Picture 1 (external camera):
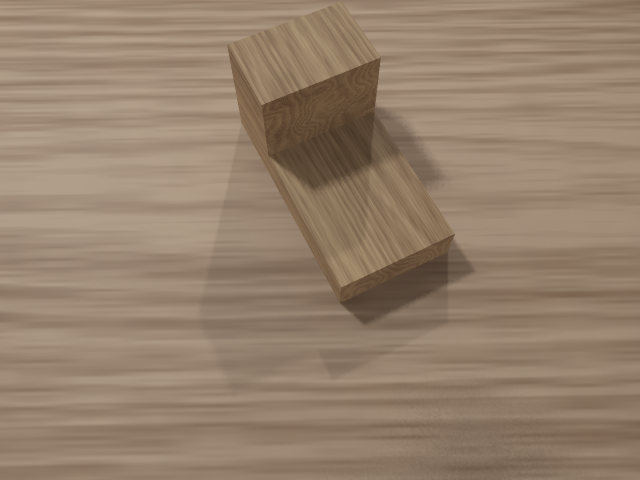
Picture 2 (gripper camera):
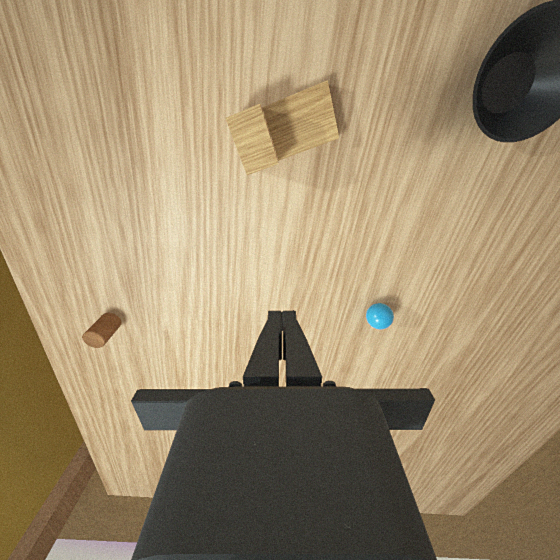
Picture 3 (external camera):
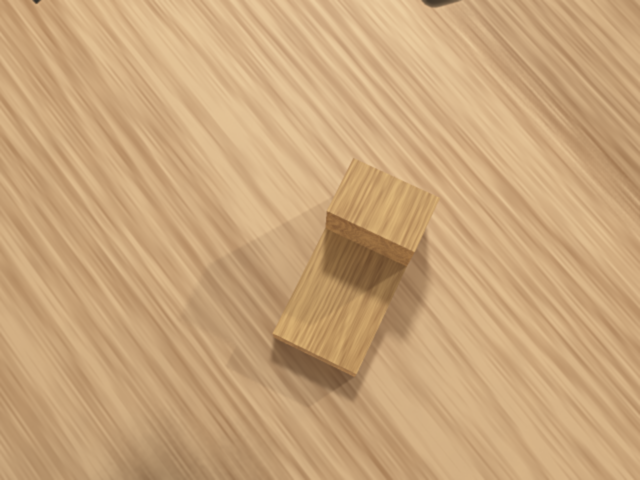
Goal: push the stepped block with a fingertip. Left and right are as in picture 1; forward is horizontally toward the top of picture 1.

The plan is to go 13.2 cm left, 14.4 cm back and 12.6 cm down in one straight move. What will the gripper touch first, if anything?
Nothing
